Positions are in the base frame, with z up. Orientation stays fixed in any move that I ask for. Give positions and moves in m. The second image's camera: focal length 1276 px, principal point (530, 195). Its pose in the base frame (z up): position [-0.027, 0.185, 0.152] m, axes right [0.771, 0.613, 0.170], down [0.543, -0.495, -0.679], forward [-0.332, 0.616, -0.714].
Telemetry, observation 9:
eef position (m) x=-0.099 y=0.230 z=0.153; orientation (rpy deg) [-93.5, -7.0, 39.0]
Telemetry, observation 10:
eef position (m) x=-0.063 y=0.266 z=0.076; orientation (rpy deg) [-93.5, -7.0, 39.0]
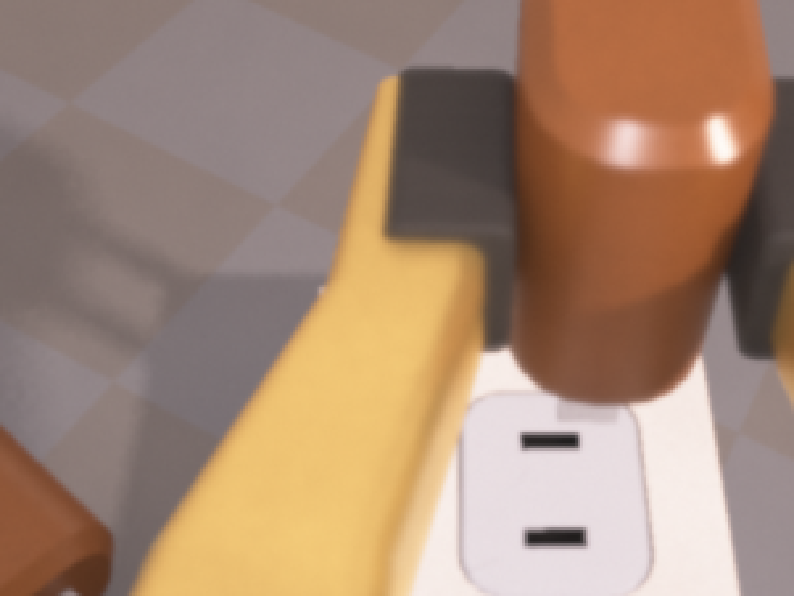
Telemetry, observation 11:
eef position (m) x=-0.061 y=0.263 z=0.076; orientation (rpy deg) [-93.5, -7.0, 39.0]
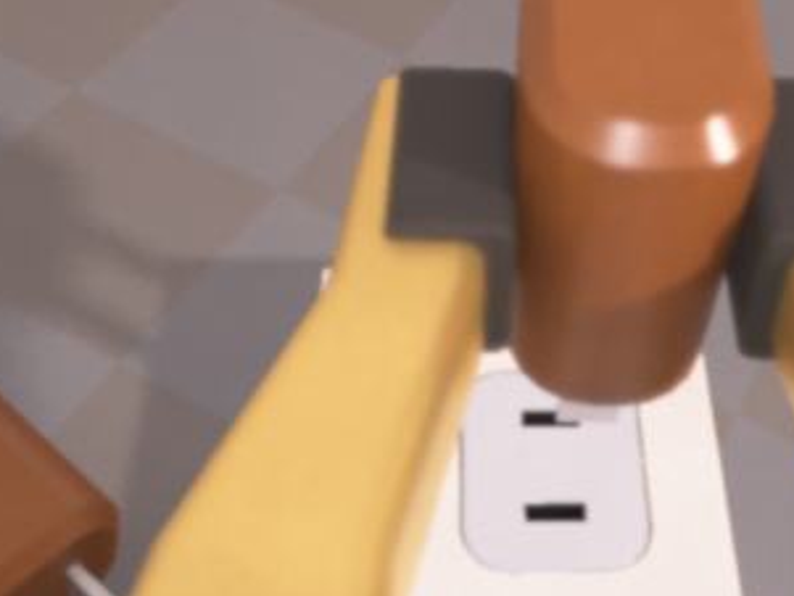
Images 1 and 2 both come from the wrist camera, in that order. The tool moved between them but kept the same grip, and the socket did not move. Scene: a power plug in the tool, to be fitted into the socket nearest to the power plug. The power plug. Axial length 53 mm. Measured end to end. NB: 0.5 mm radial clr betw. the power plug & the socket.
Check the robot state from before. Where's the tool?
x=-0.061 y=0.263 z=0.076
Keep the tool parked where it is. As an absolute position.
x=-0.061 y=0.263 z=0.076
